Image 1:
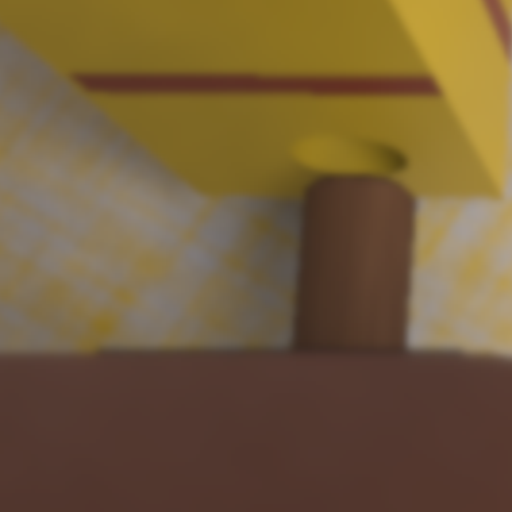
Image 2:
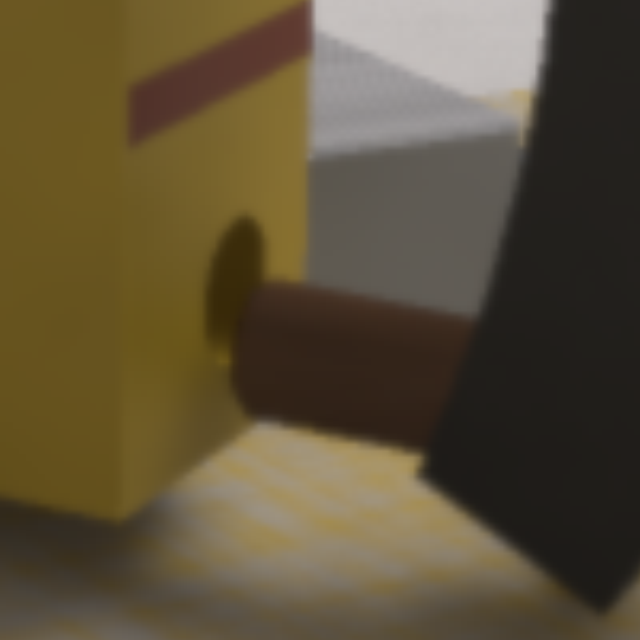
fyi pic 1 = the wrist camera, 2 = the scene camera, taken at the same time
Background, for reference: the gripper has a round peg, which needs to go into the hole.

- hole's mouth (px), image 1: [349, 156]
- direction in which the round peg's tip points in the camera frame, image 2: [-0.95, -0.23, 0.22]
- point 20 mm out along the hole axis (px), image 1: [330, 410]
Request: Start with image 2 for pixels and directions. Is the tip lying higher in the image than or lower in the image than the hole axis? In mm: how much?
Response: 3 mm lower
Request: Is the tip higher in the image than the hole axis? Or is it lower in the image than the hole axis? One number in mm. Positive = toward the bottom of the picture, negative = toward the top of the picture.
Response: 3
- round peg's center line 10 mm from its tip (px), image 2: [409, 379]
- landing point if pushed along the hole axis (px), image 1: [363, 172]
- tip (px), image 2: [255, 347]
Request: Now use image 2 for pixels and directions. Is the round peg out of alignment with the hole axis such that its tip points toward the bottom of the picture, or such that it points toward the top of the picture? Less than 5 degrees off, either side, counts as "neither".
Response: neither
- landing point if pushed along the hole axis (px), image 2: [235, 343]
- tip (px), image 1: [362, 188]
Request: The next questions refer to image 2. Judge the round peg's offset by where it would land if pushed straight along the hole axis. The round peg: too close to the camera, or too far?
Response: Too far
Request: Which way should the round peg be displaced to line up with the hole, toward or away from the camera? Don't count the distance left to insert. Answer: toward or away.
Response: toward
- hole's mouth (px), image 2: [235, 289]
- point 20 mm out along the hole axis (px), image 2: [548, 352]
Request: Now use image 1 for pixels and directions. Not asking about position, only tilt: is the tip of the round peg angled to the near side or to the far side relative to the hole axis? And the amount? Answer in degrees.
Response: 0 degrees
